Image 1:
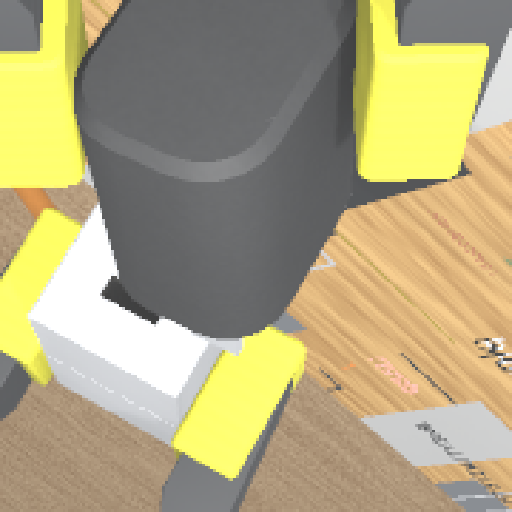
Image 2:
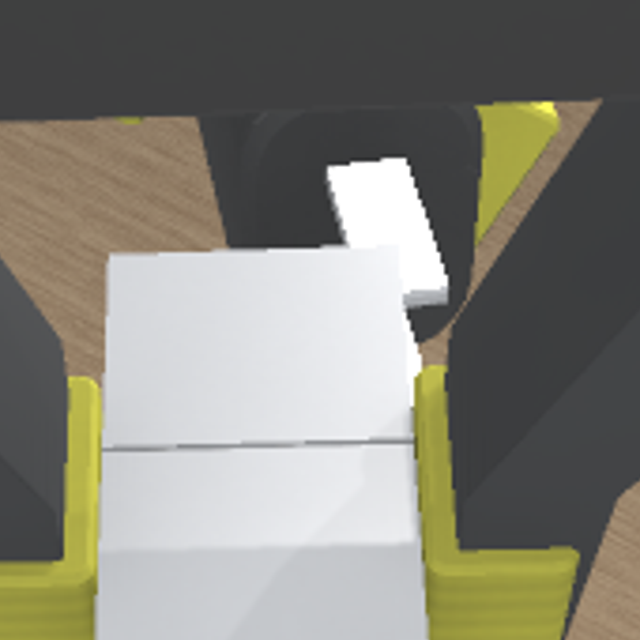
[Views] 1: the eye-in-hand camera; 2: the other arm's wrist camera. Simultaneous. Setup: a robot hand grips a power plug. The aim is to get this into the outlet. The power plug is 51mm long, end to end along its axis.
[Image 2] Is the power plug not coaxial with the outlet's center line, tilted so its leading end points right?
yes

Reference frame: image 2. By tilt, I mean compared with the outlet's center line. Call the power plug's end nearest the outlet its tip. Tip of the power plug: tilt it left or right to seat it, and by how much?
Left by 8°

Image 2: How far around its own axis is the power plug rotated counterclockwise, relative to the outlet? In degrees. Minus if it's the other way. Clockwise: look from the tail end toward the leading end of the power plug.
+1

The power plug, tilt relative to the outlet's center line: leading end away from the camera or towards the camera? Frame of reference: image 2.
towards

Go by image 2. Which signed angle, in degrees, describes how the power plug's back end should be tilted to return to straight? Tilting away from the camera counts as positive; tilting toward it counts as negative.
-7°

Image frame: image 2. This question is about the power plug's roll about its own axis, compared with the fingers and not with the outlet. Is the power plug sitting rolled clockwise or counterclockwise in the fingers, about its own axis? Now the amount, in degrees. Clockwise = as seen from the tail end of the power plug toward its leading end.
30° clockwise
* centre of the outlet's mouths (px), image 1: (160, 256)
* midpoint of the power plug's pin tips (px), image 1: (243, 297)
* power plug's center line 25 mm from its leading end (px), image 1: (231, 190)
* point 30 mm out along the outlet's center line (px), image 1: (148, 164)
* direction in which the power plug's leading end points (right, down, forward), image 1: [0.09, 0.46, 0.88]
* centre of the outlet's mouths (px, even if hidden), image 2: (256, 387)
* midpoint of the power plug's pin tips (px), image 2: (404, 370)
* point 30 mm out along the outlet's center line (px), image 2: (251, 125)
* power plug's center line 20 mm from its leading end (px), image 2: (356, 218)
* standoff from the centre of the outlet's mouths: 0.1 cm
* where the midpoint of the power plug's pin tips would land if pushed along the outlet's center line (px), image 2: (404, 383)
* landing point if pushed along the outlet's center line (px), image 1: (243, 300)

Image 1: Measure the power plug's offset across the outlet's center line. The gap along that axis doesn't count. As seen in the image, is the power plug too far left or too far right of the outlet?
Too far right

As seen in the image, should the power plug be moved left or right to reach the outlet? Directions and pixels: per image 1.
Left
